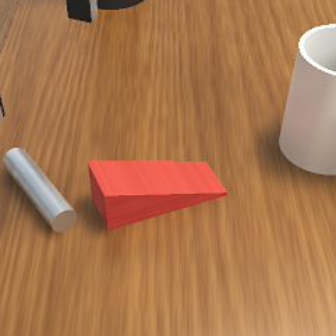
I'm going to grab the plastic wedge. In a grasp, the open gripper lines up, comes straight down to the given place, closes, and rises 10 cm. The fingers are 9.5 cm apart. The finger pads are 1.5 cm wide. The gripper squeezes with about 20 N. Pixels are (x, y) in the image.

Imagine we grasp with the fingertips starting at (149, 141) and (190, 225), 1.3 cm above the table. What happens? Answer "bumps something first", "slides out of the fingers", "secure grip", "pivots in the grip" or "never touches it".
secure grip
